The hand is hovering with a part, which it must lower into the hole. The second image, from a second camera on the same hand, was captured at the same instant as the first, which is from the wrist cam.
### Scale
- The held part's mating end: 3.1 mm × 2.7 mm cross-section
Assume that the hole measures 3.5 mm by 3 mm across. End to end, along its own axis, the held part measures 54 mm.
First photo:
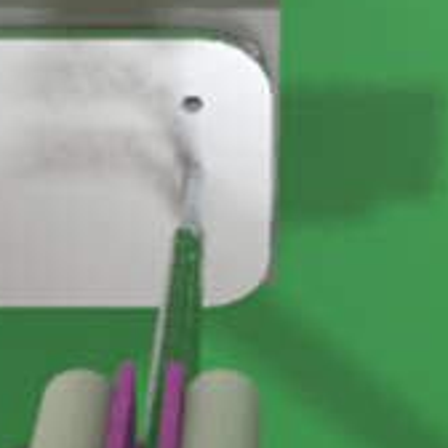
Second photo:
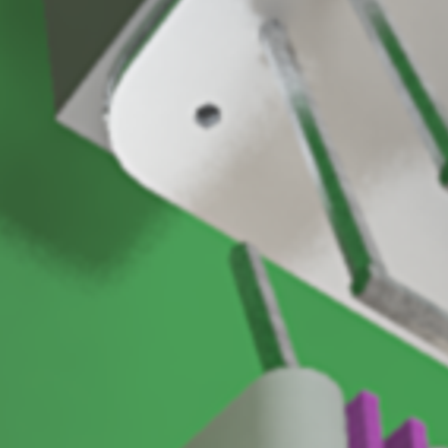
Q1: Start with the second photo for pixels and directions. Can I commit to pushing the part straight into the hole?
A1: Yes. It's lined up and straight, so slide it straight in.
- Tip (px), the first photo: (183, 235)
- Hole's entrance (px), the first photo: (192, 104)
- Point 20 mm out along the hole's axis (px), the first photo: (185, 202)
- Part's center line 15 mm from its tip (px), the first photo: (171, 329)
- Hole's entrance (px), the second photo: (207, 115)
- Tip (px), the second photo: (242, 253)
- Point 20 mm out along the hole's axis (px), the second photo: (235, 212)
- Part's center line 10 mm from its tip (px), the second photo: (263, 317)
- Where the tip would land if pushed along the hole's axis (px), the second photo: (205, 119)
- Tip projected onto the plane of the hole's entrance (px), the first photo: (192, 101)
